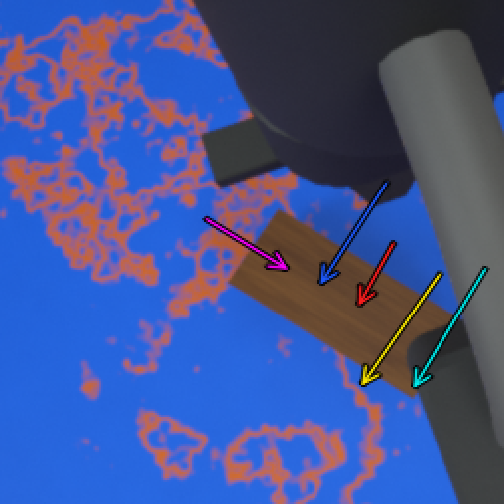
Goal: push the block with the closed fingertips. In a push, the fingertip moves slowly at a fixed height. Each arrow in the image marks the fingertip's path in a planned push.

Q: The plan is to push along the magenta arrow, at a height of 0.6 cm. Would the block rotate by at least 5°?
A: No.
